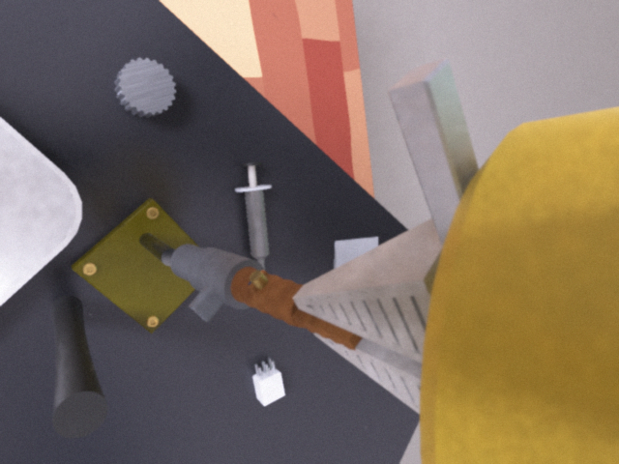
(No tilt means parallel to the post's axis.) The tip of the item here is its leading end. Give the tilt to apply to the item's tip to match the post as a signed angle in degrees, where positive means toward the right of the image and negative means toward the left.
+12°
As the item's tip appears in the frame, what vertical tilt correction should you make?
Tip tilted down
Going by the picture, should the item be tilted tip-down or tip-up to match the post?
tip-down
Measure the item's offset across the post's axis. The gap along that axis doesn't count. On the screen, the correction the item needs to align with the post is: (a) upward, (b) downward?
(b) downward
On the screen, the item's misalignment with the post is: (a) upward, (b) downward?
(a) upward
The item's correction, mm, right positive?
-2.2 mm
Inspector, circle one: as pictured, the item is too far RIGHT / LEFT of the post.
Right
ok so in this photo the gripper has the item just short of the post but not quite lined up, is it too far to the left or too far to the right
too far to the right
